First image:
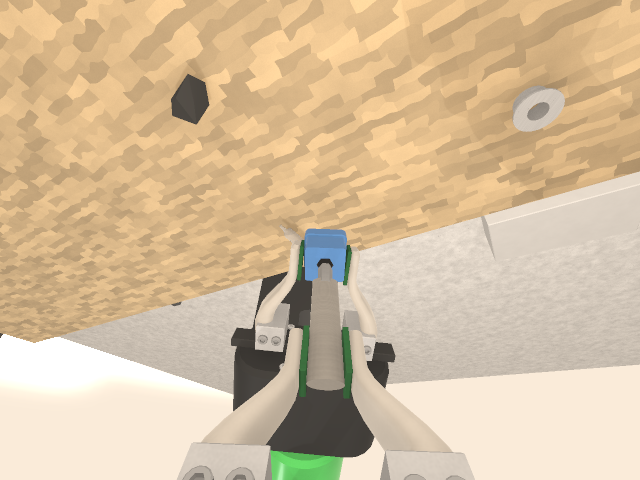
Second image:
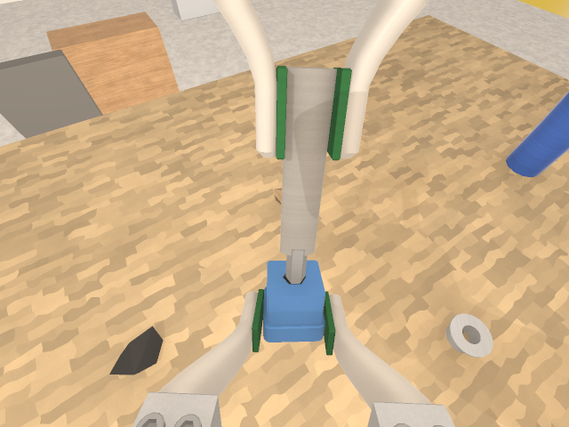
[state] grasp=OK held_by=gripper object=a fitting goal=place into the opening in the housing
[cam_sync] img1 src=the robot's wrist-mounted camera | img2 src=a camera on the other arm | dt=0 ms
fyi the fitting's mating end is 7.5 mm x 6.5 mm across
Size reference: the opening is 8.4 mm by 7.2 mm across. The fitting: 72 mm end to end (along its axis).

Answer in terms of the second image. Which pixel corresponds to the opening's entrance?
[294, 277]
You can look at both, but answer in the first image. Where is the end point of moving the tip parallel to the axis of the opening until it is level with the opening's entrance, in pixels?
[325, 267]
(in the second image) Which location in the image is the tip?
[295, 278]
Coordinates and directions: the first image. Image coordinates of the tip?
[325, 267]
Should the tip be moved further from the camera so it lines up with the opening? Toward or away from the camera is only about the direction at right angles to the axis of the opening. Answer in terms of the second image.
Yes
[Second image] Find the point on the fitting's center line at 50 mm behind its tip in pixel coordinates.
[304, 154]
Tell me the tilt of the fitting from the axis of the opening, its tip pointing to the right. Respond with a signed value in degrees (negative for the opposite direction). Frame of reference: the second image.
-1
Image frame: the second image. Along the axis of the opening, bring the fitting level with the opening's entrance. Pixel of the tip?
[295, 279]
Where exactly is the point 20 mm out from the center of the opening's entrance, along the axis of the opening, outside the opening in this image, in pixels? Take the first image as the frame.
[324, 284]
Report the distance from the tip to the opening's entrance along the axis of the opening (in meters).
0.0003 m
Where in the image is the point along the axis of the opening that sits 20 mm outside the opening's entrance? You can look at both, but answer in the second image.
[296, 234]
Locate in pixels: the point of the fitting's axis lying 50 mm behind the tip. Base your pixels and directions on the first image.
[325, 335]
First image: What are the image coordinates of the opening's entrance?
[325, 265]
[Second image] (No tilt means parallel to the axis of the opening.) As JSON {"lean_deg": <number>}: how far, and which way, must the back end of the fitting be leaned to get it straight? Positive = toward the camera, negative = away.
{"lean_deg": -3}
